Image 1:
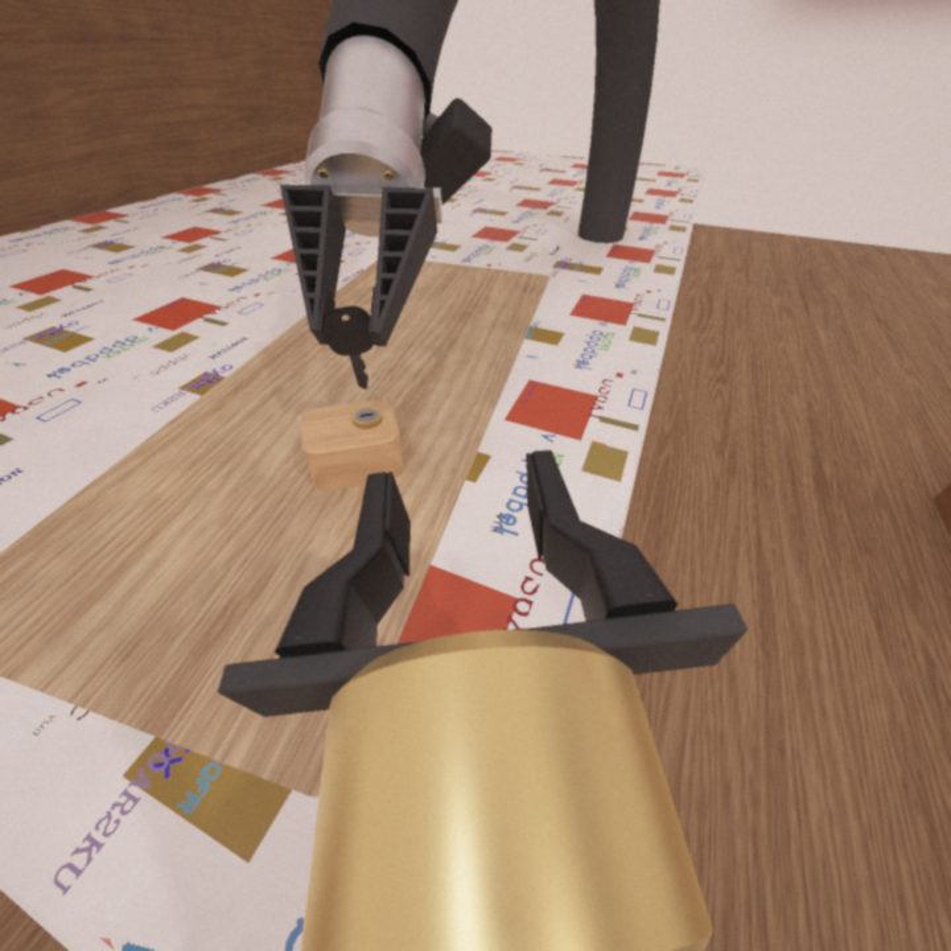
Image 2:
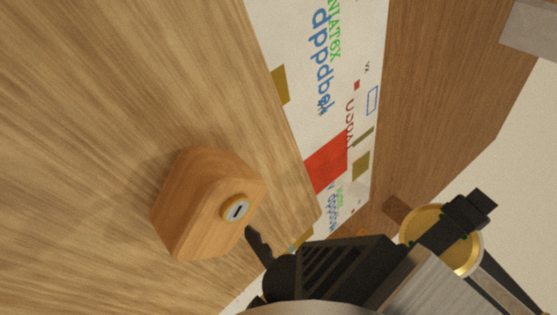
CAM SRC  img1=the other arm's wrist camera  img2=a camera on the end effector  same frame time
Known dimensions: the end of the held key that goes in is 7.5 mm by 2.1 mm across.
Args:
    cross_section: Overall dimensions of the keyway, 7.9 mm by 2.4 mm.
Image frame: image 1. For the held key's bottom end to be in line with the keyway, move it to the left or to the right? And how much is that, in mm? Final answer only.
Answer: left, 2 mm
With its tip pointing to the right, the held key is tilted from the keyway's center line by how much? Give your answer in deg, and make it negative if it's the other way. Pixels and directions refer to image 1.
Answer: +5
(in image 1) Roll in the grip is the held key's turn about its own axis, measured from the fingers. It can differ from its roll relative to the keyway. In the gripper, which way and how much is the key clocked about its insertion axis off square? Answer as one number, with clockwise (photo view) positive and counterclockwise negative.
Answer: -17°
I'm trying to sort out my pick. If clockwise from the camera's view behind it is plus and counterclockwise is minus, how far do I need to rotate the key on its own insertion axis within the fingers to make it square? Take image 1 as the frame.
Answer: 17°
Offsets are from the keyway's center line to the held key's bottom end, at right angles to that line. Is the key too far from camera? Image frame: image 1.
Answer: Yes
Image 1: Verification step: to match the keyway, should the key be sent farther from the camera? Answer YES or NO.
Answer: NO
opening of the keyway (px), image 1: [366, 415]
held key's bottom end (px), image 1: [365, 388]
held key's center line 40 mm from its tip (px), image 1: [346, 321]
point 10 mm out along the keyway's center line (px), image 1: [364, 400]
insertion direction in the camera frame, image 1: [-0.01, 0.72, 0.70]
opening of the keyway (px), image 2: [237, 211]
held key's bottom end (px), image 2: [247, 226]
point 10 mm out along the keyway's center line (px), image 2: [248, 224]
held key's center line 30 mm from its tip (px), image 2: [283, 279]
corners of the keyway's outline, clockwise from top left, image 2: [239, 205], [242, 205], [235, 217], [232, 217]
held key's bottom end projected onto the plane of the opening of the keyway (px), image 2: [230, 207]
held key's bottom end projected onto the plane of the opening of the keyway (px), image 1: [369, 408]
